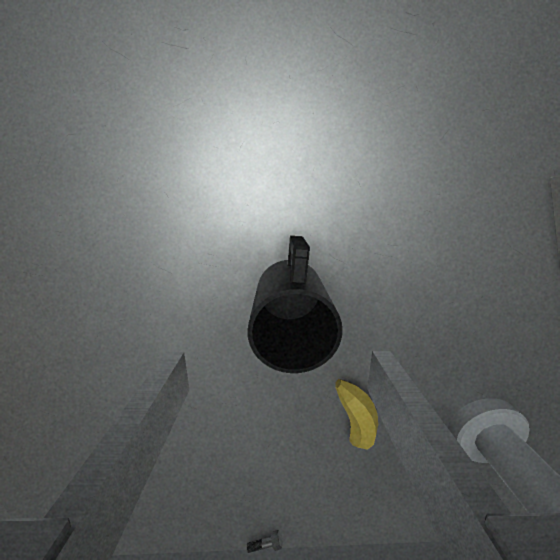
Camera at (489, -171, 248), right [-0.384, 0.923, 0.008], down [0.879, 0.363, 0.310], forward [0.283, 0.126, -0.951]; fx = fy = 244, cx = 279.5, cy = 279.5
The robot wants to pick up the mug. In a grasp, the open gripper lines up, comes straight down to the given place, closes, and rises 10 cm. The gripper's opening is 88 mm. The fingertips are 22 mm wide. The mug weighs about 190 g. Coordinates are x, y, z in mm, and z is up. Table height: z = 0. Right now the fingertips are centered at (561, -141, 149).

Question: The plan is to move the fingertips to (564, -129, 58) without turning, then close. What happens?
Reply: It's held firmly, and lifts cleanly.

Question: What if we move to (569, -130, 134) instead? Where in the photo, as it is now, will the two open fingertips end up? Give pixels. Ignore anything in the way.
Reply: (212, 370) and (369, 369)

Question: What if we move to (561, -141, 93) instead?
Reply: (215, 317) and (340, 316)

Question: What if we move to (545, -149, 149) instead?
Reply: (179, 337) and (369, 336)

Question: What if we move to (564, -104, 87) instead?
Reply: (262, 333) and (380, 333)
